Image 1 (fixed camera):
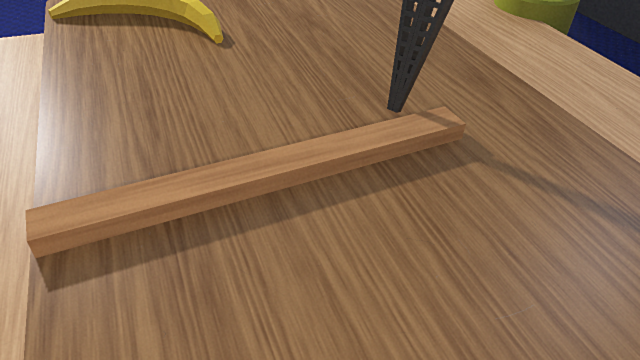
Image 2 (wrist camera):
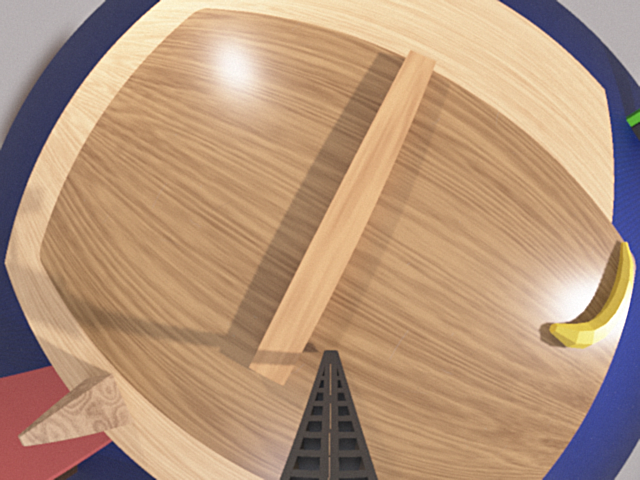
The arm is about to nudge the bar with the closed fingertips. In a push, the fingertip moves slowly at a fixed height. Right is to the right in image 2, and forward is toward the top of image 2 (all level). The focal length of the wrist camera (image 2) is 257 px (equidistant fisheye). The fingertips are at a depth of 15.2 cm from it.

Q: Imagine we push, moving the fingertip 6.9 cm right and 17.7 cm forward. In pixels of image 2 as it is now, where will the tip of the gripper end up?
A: [418, 106]

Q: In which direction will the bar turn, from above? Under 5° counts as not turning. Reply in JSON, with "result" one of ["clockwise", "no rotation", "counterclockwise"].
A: {"result": "no rotation"}
